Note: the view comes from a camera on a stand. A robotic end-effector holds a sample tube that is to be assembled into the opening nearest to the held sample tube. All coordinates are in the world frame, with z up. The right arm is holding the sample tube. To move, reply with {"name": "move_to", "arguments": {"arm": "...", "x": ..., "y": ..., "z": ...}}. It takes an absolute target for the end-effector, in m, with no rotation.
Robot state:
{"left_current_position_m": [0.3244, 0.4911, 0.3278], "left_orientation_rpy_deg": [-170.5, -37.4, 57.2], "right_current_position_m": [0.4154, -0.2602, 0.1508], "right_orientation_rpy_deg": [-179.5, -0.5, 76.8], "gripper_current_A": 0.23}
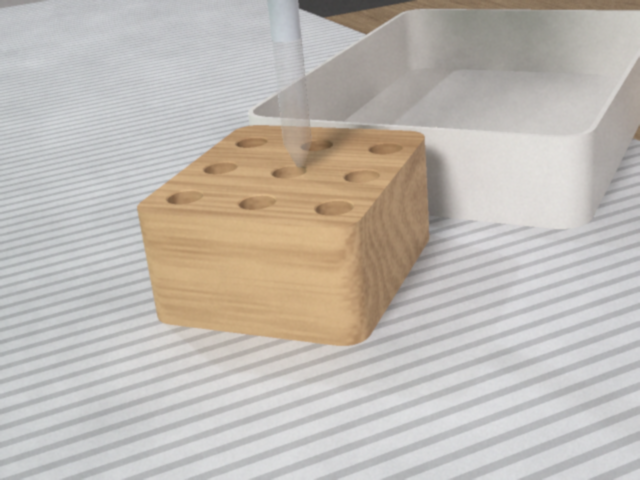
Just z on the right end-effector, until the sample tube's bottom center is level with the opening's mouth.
{"name": "move_to", "arguments": {"arm": "right", "x": 0.4154, "y": -0.2602, "z": 0.1494}}
